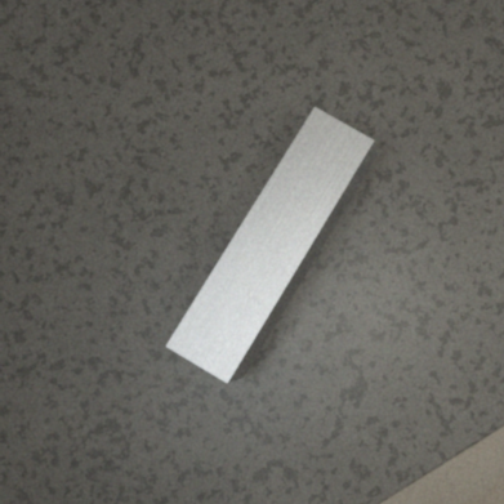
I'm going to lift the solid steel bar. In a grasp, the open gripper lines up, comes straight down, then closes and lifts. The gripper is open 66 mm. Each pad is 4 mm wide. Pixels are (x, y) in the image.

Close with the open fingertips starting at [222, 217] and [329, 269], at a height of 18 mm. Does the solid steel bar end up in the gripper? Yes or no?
Yes
